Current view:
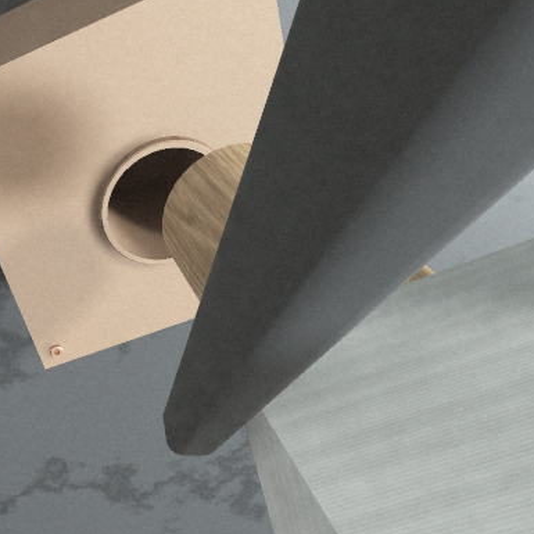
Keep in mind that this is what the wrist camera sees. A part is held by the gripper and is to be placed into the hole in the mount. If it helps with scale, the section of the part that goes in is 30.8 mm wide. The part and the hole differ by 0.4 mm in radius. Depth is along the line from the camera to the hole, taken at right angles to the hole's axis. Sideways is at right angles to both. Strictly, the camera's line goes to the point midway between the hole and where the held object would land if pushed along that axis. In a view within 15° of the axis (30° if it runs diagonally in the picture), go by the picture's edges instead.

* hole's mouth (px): [166, 206]
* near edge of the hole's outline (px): [137, 160]
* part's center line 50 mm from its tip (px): [319, 312]
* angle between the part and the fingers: 60°
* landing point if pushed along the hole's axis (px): [192, 156]
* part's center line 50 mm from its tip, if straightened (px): [308, 327]
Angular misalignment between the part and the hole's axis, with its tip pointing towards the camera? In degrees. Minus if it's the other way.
-2
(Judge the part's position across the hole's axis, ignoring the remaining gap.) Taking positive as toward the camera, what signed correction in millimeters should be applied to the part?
-8.0 mm
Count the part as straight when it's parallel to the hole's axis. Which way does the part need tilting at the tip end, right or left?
Right
